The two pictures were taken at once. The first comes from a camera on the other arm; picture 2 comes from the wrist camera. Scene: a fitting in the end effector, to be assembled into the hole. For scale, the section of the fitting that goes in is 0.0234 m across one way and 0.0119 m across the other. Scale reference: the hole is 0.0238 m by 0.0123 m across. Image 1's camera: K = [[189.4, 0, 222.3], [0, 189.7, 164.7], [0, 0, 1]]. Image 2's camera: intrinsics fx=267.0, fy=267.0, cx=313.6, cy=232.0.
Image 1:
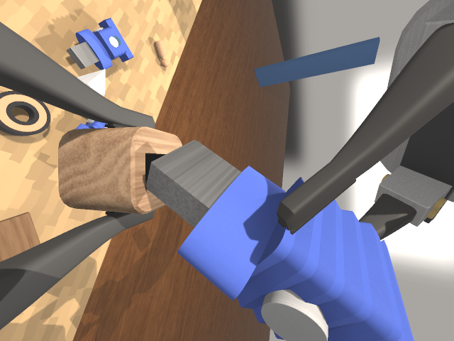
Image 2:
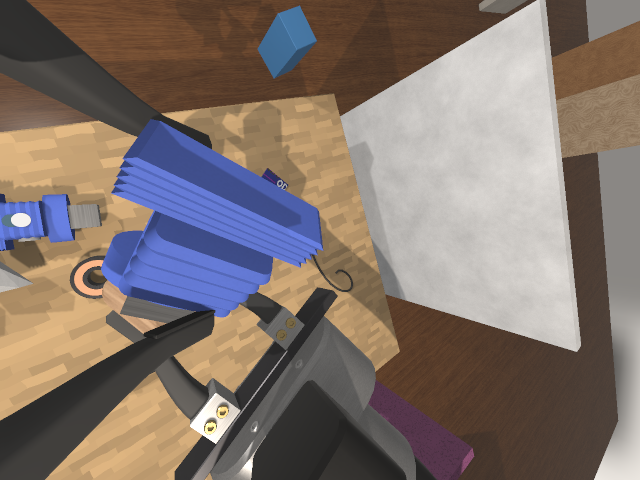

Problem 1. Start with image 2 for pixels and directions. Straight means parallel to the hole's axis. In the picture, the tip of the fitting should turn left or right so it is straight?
right

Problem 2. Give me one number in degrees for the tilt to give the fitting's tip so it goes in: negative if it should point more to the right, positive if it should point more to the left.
-22°

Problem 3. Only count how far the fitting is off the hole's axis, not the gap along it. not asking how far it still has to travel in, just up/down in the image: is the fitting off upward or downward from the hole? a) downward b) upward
a

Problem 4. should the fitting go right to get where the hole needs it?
no

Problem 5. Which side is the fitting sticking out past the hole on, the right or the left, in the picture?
right

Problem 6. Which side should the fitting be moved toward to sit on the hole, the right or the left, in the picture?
left

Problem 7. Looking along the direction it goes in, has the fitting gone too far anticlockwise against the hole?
Yes

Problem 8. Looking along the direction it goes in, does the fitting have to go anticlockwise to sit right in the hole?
No

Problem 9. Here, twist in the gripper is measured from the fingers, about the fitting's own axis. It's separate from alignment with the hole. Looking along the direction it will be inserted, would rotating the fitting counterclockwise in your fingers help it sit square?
Yes

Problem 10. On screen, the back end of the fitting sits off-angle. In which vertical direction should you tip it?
Down

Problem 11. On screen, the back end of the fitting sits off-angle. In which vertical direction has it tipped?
Up

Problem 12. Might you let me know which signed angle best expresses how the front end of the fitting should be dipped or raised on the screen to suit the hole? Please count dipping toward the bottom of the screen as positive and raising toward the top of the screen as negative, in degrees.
-25°
